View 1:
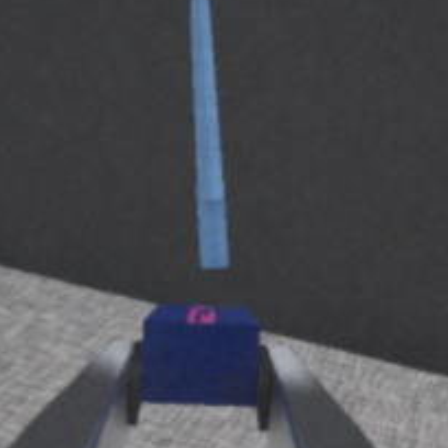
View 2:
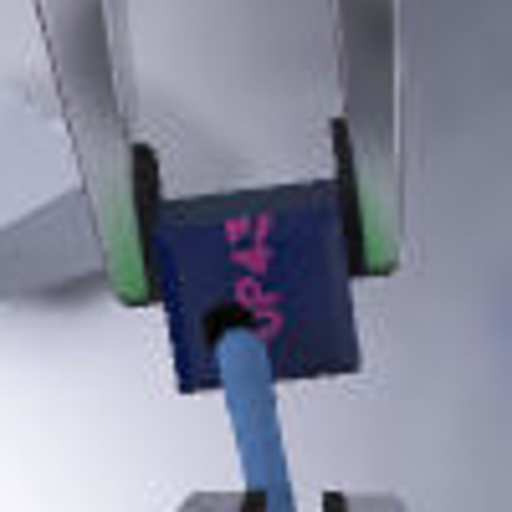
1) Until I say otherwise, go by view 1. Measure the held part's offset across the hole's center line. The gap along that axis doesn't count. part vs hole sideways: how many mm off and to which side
1 mm, left
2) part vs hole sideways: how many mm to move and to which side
1 mm, right
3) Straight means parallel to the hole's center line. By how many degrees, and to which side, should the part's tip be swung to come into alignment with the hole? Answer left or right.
5 degrees, left
